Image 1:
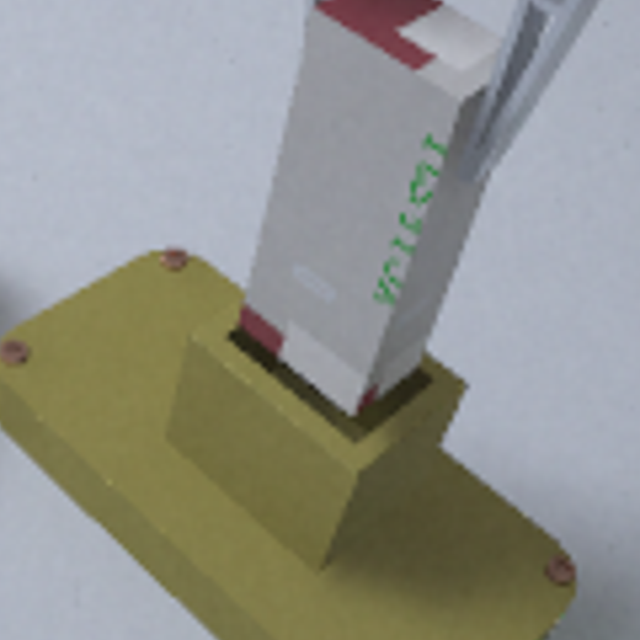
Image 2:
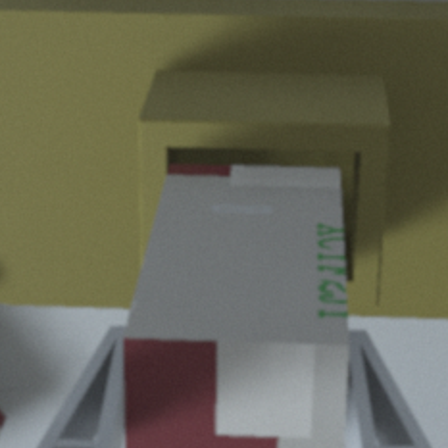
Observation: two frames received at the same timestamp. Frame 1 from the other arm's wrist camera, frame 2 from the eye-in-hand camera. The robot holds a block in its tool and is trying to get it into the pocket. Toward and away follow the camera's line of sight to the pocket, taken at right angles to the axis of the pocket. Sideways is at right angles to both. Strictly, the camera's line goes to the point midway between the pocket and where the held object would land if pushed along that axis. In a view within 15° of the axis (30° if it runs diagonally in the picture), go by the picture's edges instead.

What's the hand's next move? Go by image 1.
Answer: It's lined up and straight, so guide it straight in.
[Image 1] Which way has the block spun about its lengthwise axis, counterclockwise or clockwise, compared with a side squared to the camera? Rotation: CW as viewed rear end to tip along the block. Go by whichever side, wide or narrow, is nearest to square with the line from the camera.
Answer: Clockwise
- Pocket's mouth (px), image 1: [330, 358]
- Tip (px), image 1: [328, 344]
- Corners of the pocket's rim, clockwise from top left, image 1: [223, 336], [307, 280], [436, 379], [355, 445]
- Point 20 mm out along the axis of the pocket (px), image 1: [359, 270]
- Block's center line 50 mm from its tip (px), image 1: [404, 96]
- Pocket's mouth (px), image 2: [261, 215]
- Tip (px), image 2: [253, 220]
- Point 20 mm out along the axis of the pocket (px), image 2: [256, 265]
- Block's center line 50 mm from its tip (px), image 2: [238, 366]
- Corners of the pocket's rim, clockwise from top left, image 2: [165, 146], [360, 151], [353, 282], [166, 276]
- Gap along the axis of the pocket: 2 mm
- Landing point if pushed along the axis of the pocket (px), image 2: [253, 215]
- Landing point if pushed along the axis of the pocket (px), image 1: [325, 354]
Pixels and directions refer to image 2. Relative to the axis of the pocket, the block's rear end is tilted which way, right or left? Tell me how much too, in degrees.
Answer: 0°
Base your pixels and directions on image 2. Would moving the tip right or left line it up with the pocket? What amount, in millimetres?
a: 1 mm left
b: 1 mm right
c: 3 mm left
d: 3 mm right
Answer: b
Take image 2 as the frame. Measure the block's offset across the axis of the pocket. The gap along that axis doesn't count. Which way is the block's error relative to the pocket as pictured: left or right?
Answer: Left
